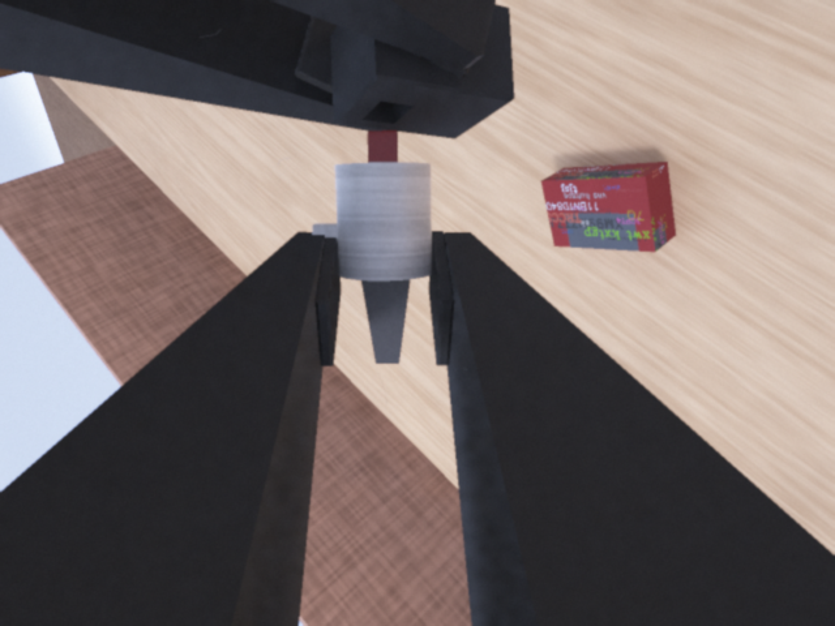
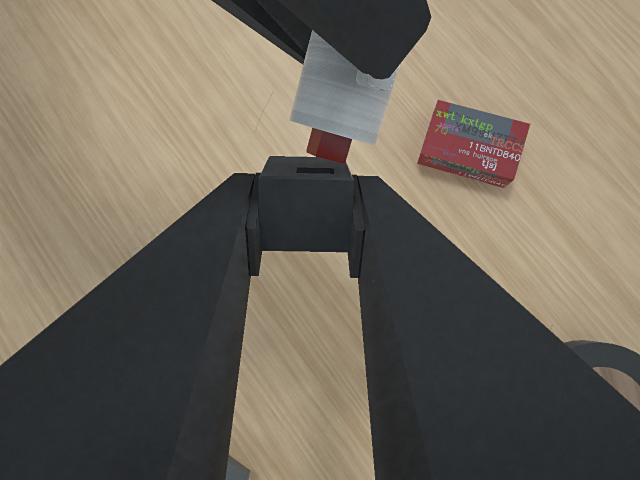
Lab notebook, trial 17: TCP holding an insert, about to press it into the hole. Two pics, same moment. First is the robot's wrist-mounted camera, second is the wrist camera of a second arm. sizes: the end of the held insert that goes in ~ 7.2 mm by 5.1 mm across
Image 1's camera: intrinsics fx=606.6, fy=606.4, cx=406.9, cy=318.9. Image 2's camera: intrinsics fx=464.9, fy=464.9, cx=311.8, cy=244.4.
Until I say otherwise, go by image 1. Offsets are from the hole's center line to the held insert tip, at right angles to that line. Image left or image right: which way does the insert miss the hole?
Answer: Image left
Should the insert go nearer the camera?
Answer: Yes
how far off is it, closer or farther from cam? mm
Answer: farther, 2 mm
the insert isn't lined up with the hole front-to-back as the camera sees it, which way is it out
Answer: back, away from the camera
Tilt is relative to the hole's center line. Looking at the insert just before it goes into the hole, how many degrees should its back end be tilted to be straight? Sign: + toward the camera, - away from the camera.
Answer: +15°
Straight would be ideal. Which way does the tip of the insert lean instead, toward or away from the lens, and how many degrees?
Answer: Toward the lens, 15°
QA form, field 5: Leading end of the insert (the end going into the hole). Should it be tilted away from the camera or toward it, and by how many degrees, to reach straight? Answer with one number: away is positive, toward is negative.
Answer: 15°
